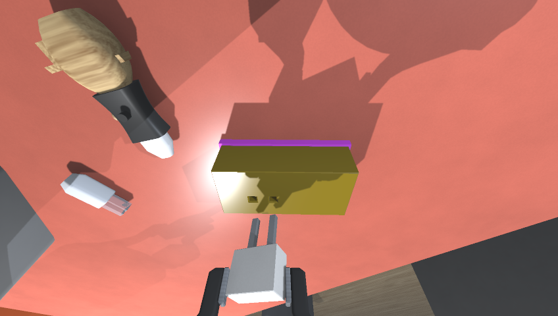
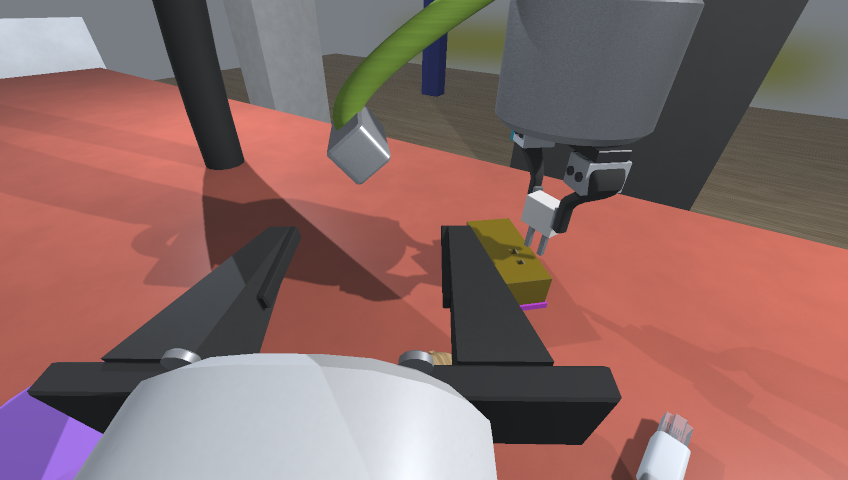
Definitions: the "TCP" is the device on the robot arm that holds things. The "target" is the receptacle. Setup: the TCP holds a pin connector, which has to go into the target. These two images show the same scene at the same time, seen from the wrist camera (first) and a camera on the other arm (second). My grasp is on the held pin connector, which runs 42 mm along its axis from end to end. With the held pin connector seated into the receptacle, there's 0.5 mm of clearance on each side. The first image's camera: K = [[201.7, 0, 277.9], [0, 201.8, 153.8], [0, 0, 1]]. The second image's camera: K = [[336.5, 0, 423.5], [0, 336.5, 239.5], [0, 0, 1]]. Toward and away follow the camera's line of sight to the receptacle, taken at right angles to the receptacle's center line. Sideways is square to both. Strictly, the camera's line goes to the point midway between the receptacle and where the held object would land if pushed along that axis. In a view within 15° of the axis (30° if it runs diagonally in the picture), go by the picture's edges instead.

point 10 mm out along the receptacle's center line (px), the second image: (519, 245)
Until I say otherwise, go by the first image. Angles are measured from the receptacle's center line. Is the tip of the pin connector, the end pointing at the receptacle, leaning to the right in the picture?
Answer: Yes
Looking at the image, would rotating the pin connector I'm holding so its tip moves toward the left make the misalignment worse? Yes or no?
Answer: No
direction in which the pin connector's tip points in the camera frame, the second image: [-0.03, 0.79, 0.62]
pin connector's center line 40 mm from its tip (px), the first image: (255, 293)
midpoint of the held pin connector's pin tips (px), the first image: (265, 218)
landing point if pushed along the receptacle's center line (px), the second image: (532, 254)
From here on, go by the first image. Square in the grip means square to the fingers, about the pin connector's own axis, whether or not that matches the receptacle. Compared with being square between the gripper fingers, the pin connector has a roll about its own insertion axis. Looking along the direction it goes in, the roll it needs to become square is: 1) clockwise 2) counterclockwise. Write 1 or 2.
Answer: 1
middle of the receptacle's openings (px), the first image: (262, 199)
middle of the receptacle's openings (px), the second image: (516, 256)
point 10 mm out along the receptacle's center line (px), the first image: (261, 214)
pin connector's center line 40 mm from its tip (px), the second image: (547, 202)
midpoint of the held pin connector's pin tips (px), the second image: (533, 249)
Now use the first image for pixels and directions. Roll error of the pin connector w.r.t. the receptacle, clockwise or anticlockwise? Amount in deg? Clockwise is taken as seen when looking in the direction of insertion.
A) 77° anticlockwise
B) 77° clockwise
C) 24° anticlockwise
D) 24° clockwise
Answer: C
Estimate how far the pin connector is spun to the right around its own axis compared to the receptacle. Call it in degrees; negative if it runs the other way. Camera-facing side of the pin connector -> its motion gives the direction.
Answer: -24
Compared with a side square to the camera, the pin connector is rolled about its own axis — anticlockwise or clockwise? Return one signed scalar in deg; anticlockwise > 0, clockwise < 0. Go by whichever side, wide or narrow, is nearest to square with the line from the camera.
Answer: 31
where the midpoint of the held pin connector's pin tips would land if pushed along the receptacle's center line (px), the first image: (265, 212)
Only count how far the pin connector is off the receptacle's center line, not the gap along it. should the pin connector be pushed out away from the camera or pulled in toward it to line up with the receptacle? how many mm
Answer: pulled in toward the camera, 12.4 mm
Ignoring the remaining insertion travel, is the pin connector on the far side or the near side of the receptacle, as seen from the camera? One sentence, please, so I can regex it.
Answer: It is on the far side.
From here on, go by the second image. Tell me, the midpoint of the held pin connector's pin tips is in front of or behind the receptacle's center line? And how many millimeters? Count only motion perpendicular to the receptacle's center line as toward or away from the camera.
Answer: behind, 7.5 mm
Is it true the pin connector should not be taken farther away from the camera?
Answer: Yes
